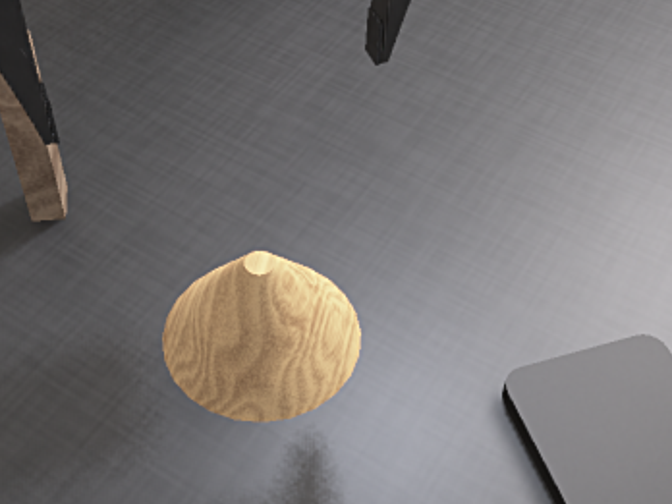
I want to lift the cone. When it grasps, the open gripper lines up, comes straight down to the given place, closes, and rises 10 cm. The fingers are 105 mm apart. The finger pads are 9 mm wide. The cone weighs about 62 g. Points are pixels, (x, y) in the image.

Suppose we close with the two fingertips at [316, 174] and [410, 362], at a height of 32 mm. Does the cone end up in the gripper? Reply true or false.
false
